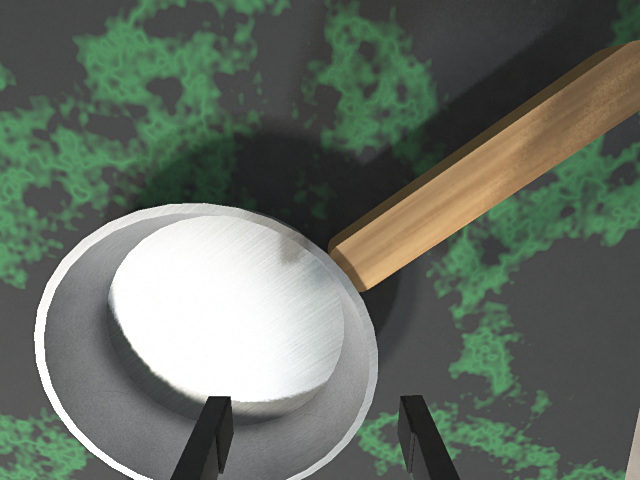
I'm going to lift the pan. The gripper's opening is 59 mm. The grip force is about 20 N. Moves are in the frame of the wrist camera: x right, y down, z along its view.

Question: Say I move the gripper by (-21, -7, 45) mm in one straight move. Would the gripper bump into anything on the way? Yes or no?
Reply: Yes

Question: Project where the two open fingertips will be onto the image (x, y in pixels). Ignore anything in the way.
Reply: (209, 354) and (334, 354)
